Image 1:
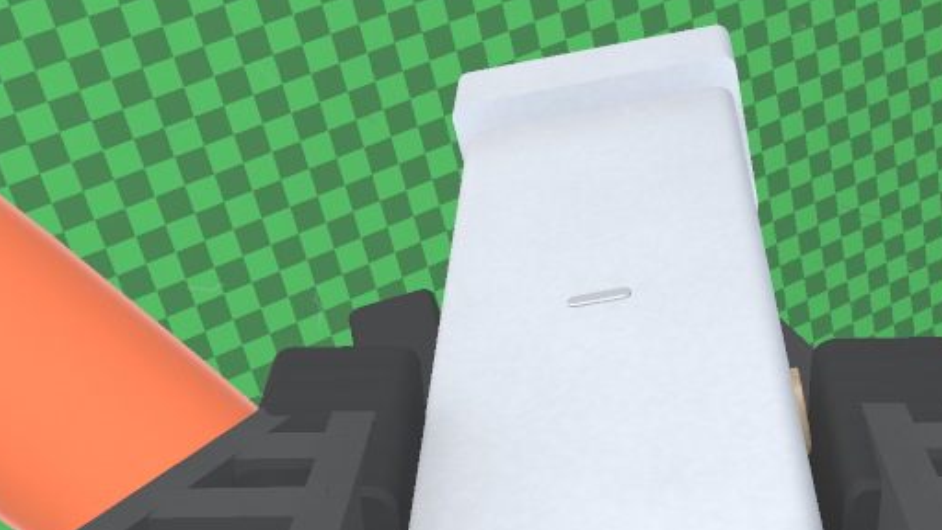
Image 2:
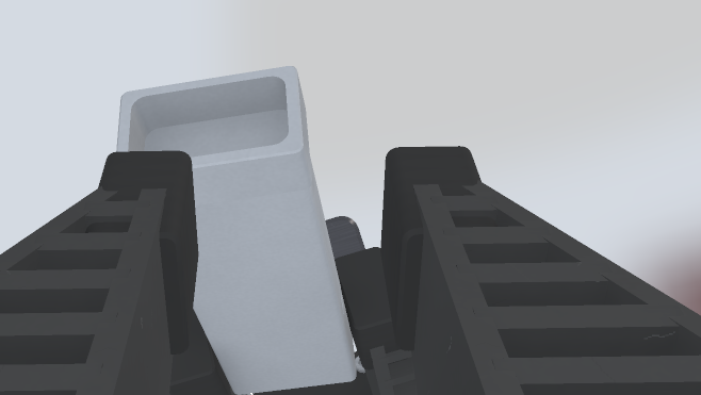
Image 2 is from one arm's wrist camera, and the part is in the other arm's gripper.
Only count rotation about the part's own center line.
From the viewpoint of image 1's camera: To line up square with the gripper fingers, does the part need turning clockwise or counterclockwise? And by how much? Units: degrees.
Clockwise, 10 degrees
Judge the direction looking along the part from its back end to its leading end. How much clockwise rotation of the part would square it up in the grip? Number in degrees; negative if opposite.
10
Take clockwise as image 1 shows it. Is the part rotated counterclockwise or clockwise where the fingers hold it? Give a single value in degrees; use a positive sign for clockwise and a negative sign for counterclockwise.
-10
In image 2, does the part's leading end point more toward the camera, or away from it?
Toward
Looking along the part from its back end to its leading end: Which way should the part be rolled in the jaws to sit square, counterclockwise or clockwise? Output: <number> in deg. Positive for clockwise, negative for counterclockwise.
10
